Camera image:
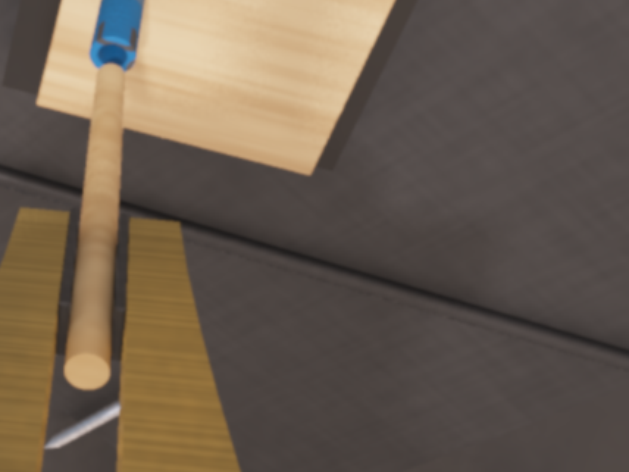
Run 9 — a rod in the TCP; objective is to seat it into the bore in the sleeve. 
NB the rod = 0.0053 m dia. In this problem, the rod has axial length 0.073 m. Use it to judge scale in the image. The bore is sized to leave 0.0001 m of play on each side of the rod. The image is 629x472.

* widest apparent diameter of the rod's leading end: 29 px
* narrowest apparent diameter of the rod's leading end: 26 px
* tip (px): (110, 76)
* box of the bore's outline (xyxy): [97, 45, 126, 68]
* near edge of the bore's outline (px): (114, 45)

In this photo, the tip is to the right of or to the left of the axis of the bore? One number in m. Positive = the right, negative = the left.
0.0004

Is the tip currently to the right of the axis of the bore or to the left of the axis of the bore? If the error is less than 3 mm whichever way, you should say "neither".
neither
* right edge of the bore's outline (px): (126, 59)

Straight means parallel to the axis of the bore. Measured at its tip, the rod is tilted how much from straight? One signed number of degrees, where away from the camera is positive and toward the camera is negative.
+12°

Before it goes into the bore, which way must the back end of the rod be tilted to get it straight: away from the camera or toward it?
The back end must be tilted 12° away from the camera.
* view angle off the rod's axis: 28°

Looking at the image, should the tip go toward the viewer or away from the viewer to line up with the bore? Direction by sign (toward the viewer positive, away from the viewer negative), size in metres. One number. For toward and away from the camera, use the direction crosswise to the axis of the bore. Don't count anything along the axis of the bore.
0.0005
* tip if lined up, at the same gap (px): (109, 74)
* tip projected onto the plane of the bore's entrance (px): (113, 59)
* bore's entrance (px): (112, 57)
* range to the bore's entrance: 19.2 cm

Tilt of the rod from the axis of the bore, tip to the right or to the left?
left
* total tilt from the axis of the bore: 12°
